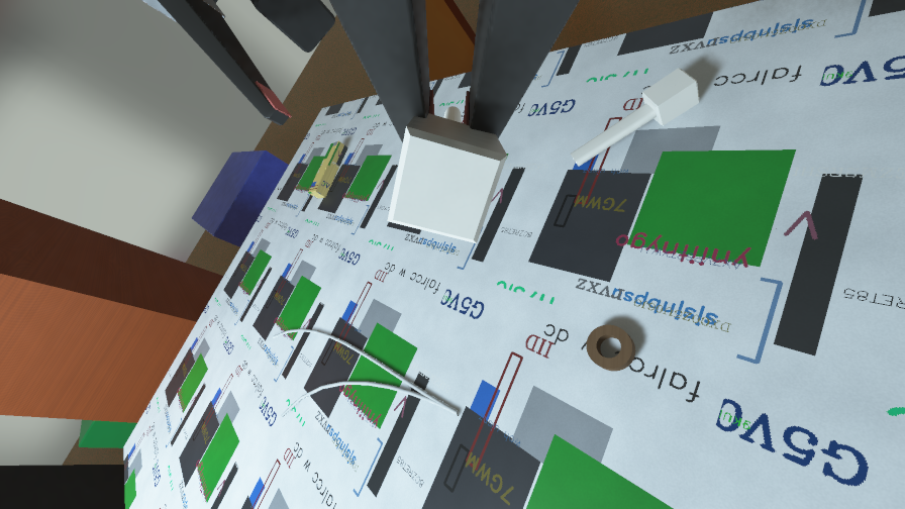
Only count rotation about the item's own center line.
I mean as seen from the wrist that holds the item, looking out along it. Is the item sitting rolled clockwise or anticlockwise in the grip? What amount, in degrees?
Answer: clockwise, 13°
